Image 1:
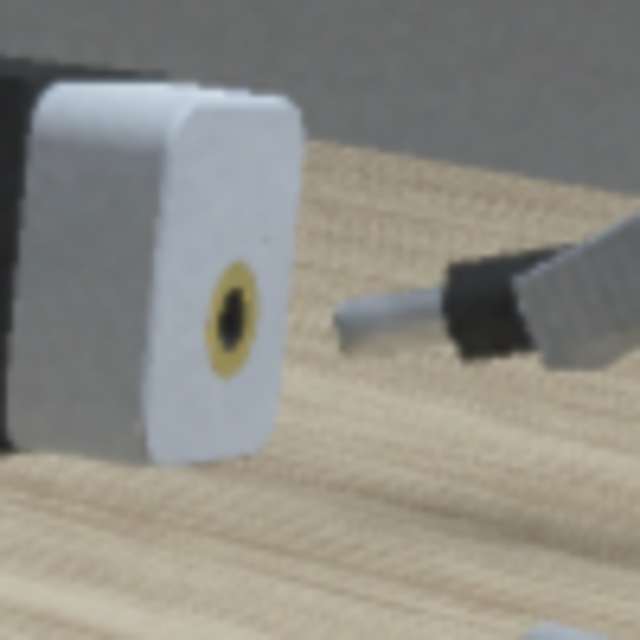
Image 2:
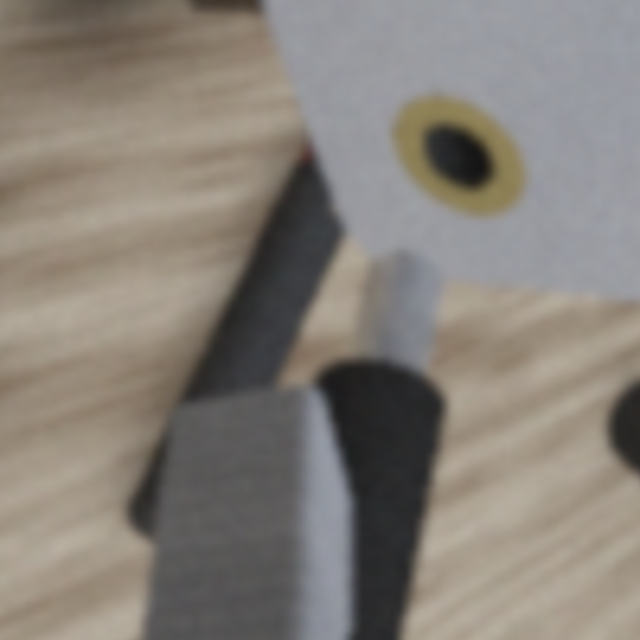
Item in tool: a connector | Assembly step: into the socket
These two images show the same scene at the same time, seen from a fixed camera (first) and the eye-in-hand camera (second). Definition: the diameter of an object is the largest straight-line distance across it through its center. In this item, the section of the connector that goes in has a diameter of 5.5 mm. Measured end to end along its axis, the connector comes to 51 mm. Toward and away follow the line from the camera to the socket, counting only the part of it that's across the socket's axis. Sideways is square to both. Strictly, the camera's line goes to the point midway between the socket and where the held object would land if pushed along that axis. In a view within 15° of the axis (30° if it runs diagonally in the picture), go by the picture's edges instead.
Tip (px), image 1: (339, 331)
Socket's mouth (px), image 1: (232, 319)
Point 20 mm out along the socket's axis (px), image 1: (433, 346)
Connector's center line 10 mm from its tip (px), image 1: (446, 314)
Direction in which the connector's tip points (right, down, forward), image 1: [-0.97, 0.15, 0.19]
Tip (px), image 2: (407, 268)
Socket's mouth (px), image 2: (458, 156)
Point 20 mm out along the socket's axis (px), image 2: (320, 337)
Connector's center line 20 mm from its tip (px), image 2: (353, 514)
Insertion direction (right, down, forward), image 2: [0.50, -0.62, 0.61]
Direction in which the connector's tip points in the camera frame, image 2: [0.20, -0.77, 0.60]
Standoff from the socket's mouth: 9.5 mm
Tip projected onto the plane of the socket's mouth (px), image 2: (468, 186)
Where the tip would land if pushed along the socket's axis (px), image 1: (244, 318)
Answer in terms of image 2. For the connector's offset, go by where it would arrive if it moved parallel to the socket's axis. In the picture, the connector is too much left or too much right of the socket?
Too much right
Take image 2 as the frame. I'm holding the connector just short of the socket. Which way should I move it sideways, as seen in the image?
Left.
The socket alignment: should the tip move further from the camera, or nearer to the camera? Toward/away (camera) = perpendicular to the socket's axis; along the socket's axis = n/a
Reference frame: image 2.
Nearer
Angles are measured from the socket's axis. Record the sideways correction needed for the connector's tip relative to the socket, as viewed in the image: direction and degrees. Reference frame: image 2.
Right, 19°
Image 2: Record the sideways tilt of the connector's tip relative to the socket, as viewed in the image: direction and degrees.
Left, 19°
